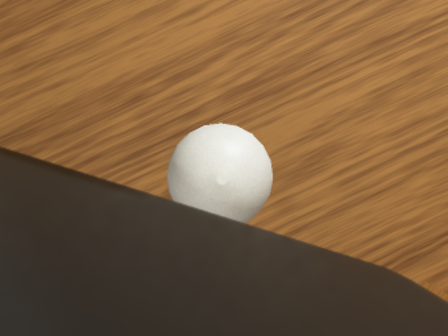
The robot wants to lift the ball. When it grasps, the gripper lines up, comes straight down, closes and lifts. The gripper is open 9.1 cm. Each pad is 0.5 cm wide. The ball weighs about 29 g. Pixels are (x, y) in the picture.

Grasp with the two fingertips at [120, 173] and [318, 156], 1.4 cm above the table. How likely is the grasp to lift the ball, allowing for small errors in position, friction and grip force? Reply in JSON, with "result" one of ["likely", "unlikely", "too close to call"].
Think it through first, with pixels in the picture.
Way in: clear.
The fingers overlap it by 3.1 cm from their tips.
Width at the pads: 4.4 cm
Once gripped, the pads press on it about 10° from head-on.
Weight: about 29 g
Center of mass: [219, 176], 0.5 cm horizontally from the middle of where it's gripped
The pads can hold that.
Answer: {"result": "likely"}
